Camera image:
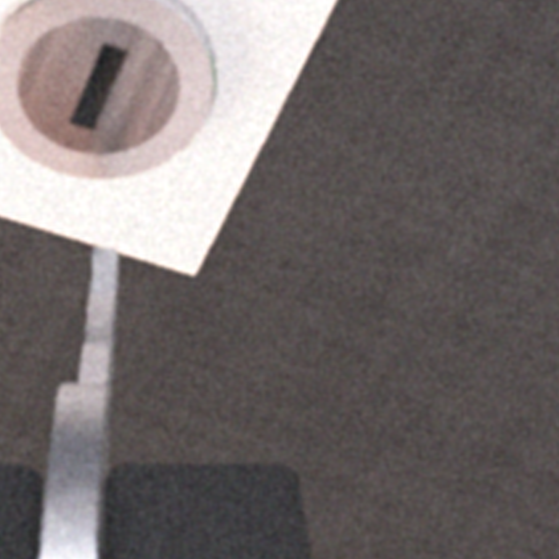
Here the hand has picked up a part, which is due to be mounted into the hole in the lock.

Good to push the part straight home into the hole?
No. Tilt the part's back end 10.9° away from the viewer, pivoting on its tip. Roll it 19.9° clockwise, as seen from its back end. Shift the part 1.2 mm to the left and 15.2 mm toward the viewer. Then push it straight in.
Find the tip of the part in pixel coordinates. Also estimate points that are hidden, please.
(106, 272)
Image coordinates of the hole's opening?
(98, 87)
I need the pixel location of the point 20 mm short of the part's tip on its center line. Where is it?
(94, 394)
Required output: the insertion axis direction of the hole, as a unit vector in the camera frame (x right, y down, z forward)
[0.03, -0.49, 0.87]
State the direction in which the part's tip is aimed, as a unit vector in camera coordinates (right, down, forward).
[0.06, -0.32, 0.95]
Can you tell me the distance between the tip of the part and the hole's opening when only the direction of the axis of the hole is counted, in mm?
7.5
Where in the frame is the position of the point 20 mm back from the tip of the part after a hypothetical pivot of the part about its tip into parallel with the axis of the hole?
(102, 433)
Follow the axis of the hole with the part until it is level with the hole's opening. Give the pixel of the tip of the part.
(107, 222)
